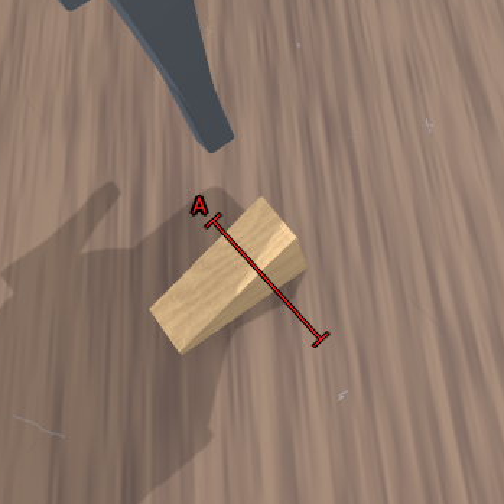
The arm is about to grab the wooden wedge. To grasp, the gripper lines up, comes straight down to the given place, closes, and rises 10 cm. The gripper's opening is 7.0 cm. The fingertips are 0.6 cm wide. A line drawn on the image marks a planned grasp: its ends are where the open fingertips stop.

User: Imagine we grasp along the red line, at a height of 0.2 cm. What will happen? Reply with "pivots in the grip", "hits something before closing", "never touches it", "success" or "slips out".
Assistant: success
